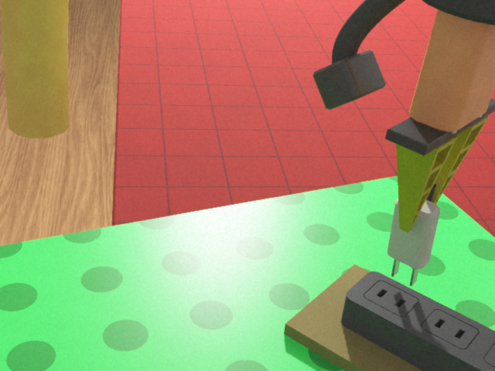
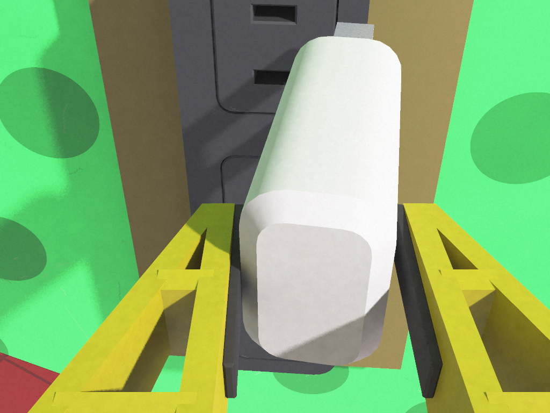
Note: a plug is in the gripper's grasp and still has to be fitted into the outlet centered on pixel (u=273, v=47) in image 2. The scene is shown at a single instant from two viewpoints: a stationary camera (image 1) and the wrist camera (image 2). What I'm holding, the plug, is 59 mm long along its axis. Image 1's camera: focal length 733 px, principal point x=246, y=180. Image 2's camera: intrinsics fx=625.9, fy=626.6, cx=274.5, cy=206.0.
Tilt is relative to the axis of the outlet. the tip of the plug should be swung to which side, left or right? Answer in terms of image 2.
left
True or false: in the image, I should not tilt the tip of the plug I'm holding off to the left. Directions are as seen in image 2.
False
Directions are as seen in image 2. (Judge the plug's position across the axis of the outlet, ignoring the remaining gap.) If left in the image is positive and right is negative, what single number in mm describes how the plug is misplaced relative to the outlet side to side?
-14 mm
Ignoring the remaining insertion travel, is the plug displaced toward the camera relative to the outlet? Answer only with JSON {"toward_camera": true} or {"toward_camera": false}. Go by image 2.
{"toward_camera": true}
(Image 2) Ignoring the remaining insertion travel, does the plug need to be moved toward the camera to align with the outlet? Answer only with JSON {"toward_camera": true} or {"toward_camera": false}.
{"toward_camera": false}
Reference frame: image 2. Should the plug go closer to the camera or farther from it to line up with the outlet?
Farther
